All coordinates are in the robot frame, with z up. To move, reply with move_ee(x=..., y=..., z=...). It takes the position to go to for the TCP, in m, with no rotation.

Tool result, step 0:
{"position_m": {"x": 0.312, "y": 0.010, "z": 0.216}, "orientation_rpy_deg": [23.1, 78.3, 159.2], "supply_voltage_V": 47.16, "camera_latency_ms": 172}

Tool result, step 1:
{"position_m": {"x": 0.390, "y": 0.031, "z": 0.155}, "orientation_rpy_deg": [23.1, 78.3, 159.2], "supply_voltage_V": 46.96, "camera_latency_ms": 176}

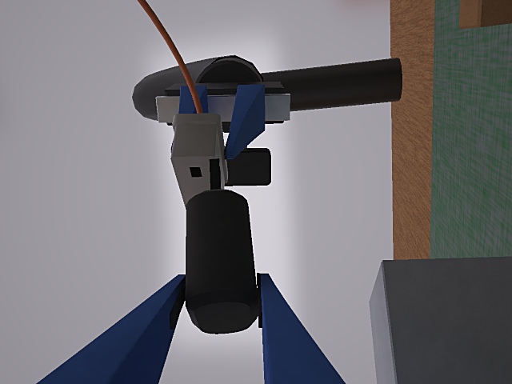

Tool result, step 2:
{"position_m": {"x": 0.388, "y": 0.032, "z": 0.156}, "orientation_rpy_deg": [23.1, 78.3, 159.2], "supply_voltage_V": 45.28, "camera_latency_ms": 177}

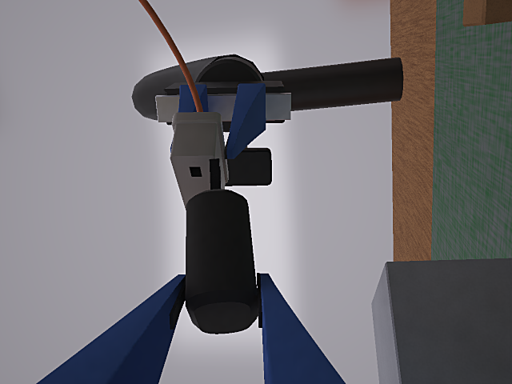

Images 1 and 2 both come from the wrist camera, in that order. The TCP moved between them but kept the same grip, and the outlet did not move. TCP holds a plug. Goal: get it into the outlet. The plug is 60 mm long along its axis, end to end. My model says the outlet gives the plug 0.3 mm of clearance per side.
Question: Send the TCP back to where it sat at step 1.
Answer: move_ee(x=0.390, y=0.031, z=0.155)
